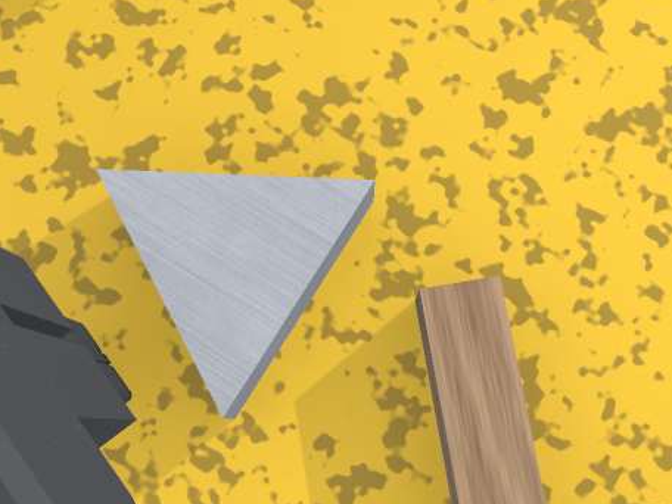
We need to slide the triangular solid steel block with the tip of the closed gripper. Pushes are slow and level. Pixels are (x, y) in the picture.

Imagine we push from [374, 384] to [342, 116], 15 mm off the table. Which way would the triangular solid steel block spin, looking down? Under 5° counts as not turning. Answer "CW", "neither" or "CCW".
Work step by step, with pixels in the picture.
In the picture, it goes mostly up.
The center of mass is at [236, 260].
The push's line passes right of the center of mass.
Pushing up, right of the center of mass, turns it counterclockwise.
Answer: CCW
